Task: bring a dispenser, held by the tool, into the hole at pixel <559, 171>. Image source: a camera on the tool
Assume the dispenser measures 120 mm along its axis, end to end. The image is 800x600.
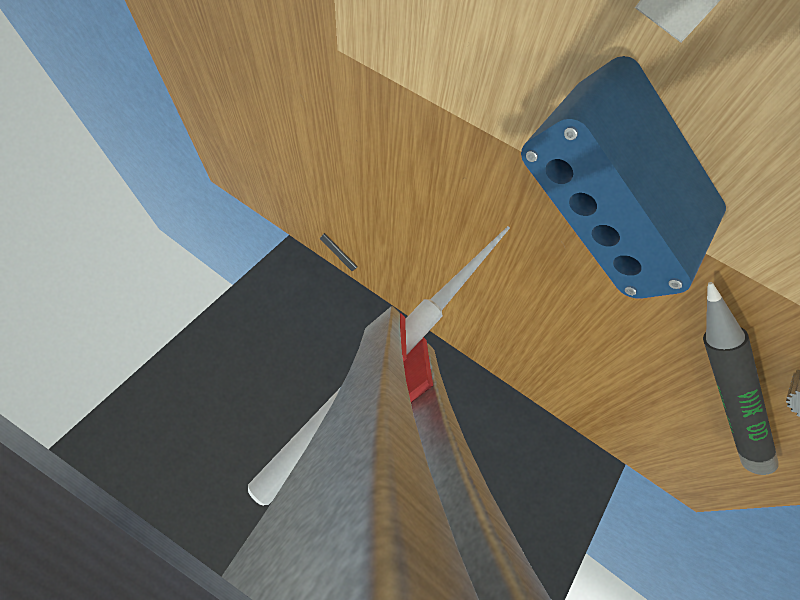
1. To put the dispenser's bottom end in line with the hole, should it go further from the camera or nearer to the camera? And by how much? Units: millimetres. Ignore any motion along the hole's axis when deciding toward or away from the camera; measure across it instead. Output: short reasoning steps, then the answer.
Leading end at [508, 227], hole at [559, 171]
Gap along the axis ≈ 30.0 mm
Pushed straight in, it lands at [546, 179]
Its miss has a component of 13.4 px further from the camera
Scale that way ≈ 2.16 px/mm
Offset = 13.4 / 2.16 = 6.2 mm
Answer: nearer, 6.2 mm
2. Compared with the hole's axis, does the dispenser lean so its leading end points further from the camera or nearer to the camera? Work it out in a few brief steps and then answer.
Leading end at [508, 227]
50 mm back along its center line: [415, 326]
If it were straight, that would be at [429, 327]
The difference has a component of 10.5 px further from the camera
At about 1.24 px/mm, that's 10.5 / 1.24 = 8.5 mm
Its tail end leans asin(8.5 / 50) = 10° that way, so its leading end points nearer to the camera
Answer: nearer
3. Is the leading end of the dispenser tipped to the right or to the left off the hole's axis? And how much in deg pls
right, 4 degrees
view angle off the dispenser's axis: 59 degrees
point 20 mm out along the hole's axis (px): [534, 203]
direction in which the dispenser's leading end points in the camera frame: [0.68, -0.70, 0.24]
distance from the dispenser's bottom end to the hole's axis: 6.5 mm
